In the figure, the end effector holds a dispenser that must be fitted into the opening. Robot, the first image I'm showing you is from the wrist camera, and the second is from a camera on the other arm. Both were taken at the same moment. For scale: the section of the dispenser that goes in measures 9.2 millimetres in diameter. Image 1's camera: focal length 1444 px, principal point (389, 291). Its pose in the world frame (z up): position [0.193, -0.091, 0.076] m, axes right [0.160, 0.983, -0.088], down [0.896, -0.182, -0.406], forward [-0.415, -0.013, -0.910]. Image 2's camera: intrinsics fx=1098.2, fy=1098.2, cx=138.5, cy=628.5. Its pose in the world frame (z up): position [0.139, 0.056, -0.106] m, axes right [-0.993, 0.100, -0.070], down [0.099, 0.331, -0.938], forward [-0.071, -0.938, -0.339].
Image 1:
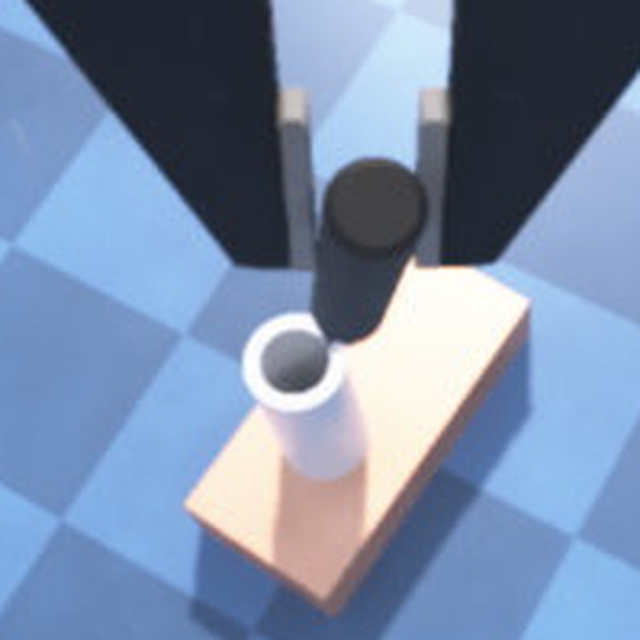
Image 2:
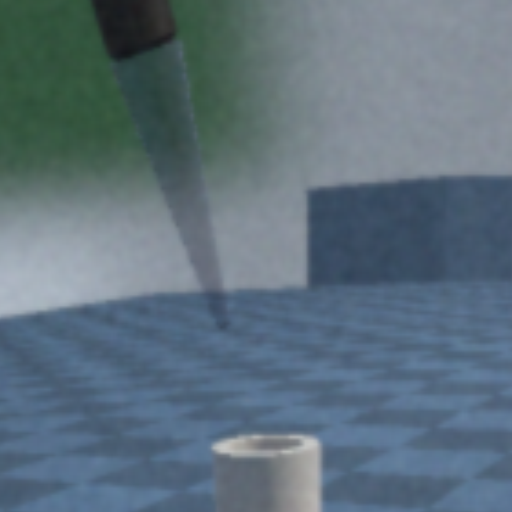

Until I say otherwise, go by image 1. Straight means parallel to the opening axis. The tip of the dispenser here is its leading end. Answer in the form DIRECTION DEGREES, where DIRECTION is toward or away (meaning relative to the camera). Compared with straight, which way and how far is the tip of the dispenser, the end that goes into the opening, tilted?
away 16
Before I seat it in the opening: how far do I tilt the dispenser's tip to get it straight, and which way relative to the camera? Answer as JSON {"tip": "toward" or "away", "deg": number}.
{"tip": "toward", "deg": 16}
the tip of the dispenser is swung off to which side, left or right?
left
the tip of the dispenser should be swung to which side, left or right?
right
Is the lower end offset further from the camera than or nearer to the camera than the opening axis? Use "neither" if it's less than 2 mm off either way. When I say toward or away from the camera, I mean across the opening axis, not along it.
Nearer
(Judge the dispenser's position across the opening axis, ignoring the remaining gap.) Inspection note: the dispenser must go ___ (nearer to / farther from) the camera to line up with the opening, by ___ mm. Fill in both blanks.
Farther from, 8.5 mm
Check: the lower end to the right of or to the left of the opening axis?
Right
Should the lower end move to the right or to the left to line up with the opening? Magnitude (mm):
Left, 6.8 mm
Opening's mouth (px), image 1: (294, 361)
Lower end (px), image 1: (337, 349)
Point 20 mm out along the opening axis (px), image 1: (274, 312)
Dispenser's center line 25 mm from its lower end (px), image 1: (344, 322)
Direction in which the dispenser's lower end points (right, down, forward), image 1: [-0.07, 0.18, 0.98]
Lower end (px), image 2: (223, 325)
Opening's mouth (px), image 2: (265, 444)
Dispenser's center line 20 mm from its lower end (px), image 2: (182, 181)
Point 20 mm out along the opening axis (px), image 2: (261, 310)
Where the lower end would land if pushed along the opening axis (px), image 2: (229, 458)
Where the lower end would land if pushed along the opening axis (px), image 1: (351, 392)
